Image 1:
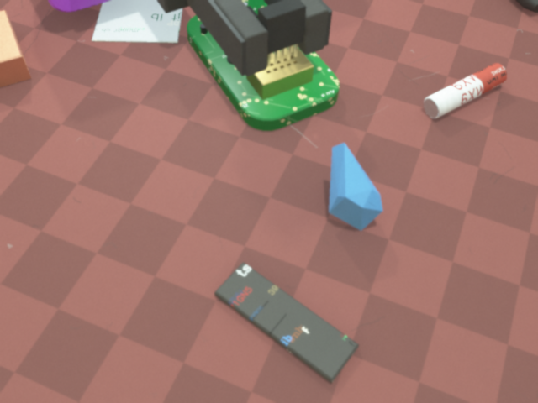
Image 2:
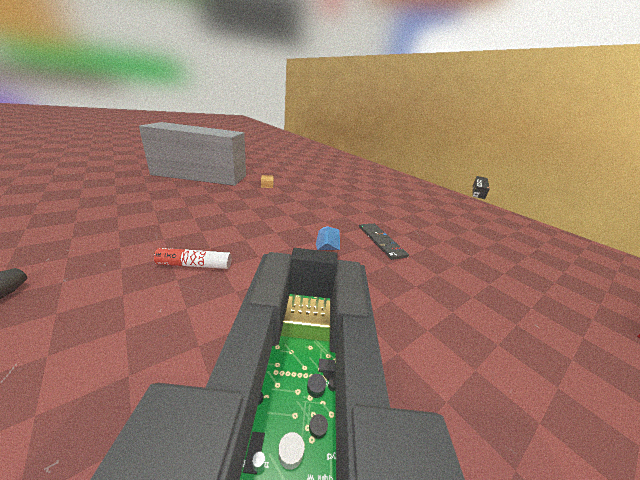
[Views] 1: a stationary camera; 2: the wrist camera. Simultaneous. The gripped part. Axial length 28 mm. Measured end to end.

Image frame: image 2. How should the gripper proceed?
It's lined up and straight, so slide it straight in.
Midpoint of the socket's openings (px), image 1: [280, 64]
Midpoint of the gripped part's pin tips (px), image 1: [280, 58]
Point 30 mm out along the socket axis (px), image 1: [282, 8]
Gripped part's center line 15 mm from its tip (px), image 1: [281, 31]
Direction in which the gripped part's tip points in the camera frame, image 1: [-0.01, 0.58, 0.82]
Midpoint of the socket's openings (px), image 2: [308, 310]
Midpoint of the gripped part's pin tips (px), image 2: [308, 304]
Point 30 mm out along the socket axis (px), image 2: [314, 257]
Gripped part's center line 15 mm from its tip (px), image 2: [312, 279]
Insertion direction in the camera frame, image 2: [-0.11, 0.87, 0.49]
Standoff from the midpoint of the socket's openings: 3 mm
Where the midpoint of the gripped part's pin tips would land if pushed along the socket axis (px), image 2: [308, 310]
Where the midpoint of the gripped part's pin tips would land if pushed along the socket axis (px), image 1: [279, 64]
